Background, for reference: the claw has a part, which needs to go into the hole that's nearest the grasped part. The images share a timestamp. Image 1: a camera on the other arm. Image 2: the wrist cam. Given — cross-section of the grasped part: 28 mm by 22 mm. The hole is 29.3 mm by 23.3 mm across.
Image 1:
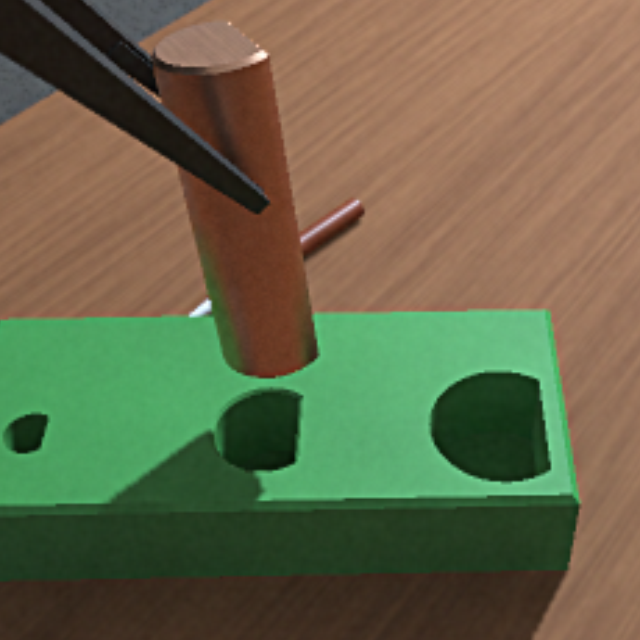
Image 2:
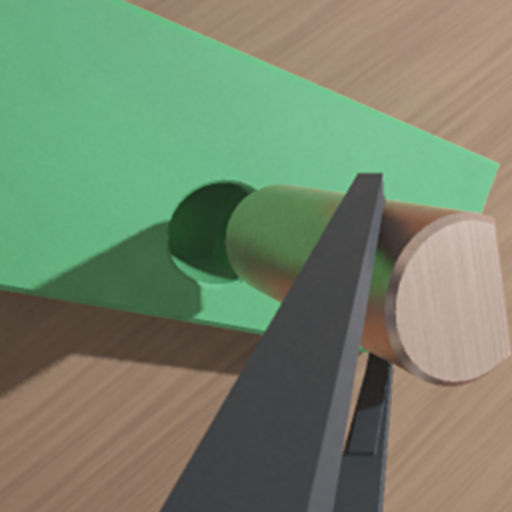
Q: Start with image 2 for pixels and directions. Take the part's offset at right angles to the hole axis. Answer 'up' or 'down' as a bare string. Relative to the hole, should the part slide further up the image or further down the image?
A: down
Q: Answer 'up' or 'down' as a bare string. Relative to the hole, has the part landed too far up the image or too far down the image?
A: up
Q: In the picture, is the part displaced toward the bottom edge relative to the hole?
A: No
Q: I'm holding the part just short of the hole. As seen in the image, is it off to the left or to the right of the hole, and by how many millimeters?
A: To the right, 7 mm
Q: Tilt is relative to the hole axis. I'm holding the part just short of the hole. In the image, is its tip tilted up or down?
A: Down
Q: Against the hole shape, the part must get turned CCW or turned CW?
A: CW
